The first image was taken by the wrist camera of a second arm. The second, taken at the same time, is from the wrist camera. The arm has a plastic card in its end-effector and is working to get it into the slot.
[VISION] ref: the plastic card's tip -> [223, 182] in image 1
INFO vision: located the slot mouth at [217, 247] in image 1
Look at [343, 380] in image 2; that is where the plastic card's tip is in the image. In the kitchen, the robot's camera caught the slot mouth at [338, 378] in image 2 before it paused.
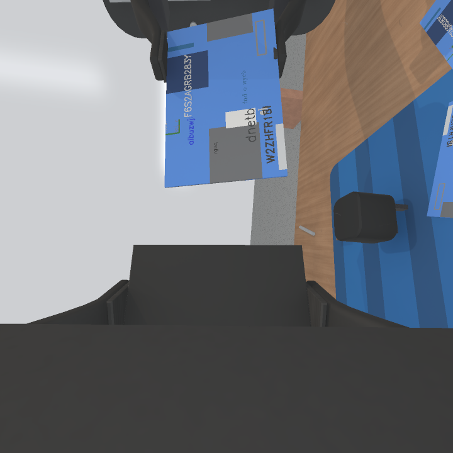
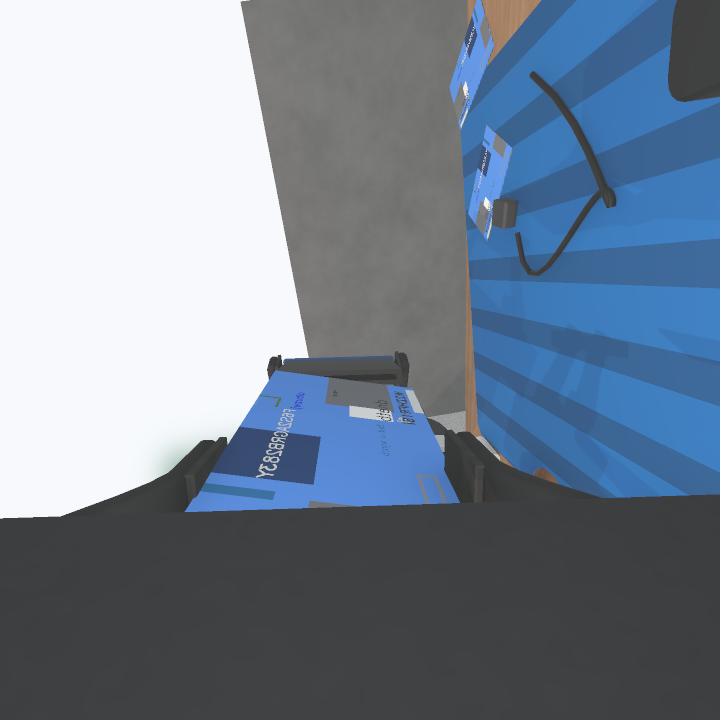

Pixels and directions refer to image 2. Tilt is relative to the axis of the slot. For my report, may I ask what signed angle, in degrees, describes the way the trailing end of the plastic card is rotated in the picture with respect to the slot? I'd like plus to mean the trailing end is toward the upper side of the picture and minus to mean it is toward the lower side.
-7.6°
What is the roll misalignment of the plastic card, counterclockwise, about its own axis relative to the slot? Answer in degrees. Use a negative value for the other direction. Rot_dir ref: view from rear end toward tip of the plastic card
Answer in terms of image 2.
-9.3
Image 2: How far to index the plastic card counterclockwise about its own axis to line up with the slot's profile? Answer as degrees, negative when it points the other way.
+9.3
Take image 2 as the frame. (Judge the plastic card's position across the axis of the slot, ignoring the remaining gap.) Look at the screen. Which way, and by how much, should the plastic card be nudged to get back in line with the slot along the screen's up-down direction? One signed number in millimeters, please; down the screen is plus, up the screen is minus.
+5.3 mm
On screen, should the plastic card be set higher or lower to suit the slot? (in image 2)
lower
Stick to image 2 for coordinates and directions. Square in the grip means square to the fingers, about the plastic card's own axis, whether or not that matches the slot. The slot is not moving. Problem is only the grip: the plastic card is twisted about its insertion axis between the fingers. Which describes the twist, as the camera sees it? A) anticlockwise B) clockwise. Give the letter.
B
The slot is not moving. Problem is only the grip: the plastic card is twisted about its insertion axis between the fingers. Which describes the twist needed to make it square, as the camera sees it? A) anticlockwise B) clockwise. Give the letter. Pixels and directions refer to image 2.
A
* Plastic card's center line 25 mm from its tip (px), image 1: [221, 130]
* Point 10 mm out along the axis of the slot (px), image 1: [217, 222]
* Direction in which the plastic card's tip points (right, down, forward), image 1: [0.02, 0.98, -0.18]
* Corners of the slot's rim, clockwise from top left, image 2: [279, 377], [396, 373], [397, 379], [280, 383]
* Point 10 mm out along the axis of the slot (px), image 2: [338, 382]
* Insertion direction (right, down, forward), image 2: [-0.01, -0.16, 0.99]
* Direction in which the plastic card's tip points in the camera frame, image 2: [0.01, -0.29, 0.96]
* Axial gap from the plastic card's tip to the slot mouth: 30.4 mm
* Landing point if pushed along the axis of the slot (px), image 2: [343, 367]
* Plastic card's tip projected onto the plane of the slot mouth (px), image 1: [223, 250]
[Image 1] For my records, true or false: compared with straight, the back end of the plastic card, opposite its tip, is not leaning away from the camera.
True
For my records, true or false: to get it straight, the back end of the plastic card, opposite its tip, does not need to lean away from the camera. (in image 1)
False
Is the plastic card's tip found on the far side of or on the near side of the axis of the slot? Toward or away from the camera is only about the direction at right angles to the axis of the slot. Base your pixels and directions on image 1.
Far side
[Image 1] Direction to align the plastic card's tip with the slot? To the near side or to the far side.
Near side
